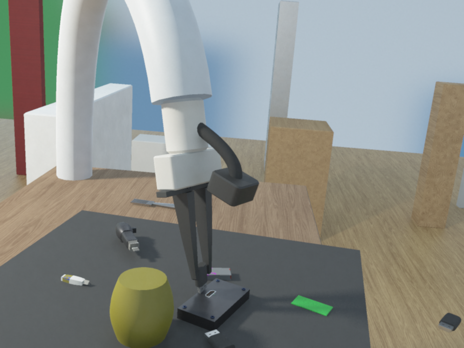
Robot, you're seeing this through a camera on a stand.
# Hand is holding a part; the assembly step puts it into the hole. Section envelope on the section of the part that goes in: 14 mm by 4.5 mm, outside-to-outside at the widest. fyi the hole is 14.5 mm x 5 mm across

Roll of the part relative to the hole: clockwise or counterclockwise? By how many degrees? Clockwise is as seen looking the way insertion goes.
Unclear from this view: somewhere between 34 deg clockwise and 4 deg counterclockwise. I'd look again from closer, or from another side.
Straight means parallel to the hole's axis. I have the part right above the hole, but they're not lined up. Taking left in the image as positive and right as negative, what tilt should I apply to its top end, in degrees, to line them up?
-7°
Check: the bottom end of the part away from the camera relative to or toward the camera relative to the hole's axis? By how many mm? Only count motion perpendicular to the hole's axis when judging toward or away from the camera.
Can't tell exactly from this view: probably between 3.0 mm away and 13.0 mm away. A closer look or another angle would help.
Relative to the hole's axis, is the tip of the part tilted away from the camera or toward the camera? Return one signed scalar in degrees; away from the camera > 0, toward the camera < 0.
5
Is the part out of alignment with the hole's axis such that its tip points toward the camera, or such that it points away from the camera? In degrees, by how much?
away, 5 deg
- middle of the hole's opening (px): [210, 293]
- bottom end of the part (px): [202, 289]
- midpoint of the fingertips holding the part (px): [201, 276]
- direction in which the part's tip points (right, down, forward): [0.05, 0.93, 0.36]
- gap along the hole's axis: 1.1 mm
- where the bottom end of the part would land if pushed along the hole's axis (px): [202, 290]
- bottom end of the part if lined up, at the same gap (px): [210, 292]
